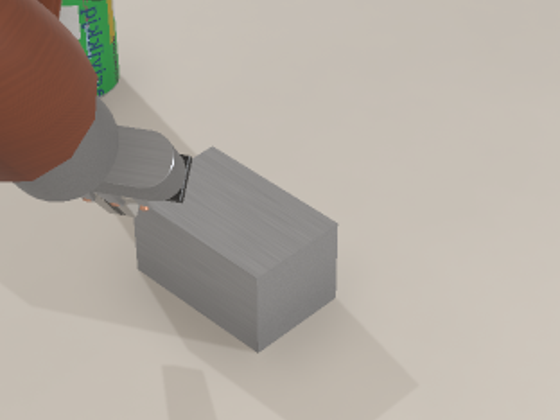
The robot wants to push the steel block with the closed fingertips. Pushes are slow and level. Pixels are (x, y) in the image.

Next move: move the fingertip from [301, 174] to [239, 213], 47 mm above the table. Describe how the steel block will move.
It slides along with almost no turn.
